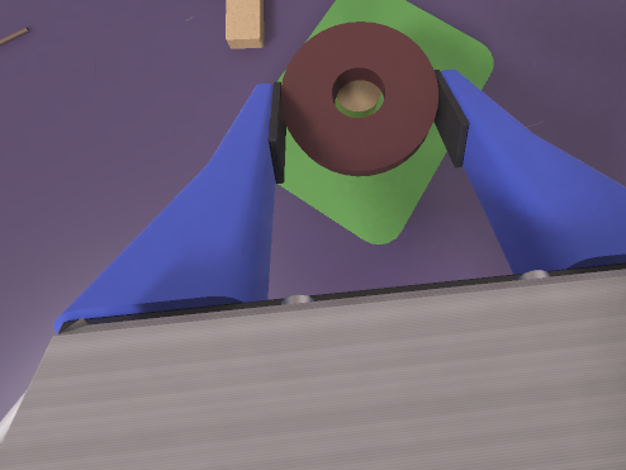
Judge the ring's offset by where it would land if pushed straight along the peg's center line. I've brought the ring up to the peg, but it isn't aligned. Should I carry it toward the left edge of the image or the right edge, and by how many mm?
The left edge, 1 mm
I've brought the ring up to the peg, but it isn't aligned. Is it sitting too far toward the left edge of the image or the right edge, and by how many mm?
The right edge, 1 mm
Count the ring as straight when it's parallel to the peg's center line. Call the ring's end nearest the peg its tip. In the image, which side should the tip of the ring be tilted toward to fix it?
Left
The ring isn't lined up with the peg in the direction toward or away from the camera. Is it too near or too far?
Too near
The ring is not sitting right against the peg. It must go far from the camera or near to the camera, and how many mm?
Far from the camera, by 5 mm.
